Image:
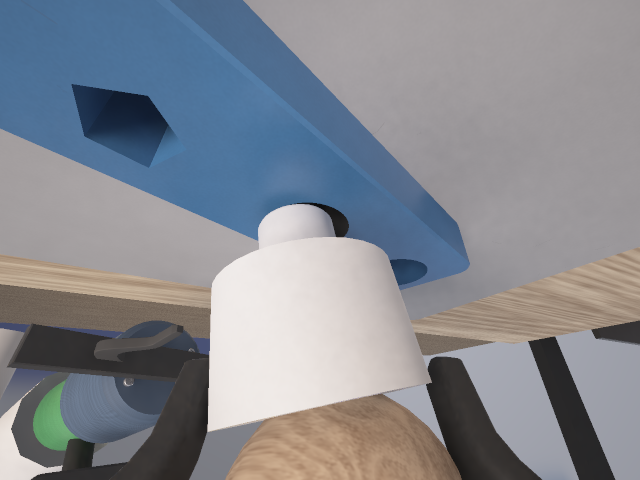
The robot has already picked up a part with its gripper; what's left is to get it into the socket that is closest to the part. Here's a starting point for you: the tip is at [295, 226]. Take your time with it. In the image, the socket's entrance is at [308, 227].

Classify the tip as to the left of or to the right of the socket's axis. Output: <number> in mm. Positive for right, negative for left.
-4.8
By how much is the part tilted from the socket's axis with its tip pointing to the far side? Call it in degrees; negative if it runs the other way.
+1.5
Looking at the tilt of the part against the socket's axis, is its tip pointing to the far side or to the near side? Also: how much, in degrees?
1.5° to the far side
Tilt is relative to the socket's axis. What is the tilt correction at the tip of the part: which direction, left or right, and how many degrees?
Right, 10.2°
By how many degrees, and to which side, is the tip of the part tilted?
10.2° to the left
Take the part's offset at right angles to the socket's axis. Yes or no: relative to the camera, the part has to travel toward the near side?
No
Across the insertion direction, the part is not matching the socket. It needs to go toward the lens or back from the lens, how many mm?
Back from the lens, 3.7 mm.
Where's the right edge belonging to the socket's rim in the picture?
[348, 229]
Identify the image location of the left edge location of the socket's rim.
[268, 226]
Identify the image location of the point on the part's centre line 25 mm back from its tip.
[306, 294]
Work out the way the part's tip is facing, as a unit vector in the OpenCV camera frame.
[-0.19, -0.84, 0.51]
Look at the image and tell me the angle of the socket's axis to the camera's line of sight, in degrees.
56.3
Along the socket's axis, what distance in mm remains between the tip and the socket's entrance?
2.3 mm
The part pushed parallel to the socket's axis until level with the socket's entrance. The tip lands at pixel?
[295, 221]
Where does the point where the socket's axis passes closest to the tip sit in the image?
[308, 233]
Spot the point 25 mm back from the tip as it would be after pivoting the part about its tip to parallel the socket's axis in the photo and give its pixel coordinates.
[291, 296]
